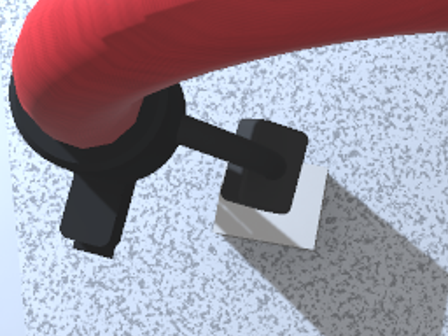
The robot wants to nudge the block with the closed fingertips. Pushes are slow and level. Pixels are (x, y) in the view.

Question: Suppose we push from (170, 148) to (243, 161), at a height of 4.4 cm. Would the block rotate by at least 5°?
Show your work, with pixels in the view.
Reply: In the view, it goes mostly right.
The center of mass is at (272, 202).
The push's line passes above the center of mass.
Pushing right, above the center of mass, turns it clockwise.
Answer: Yes
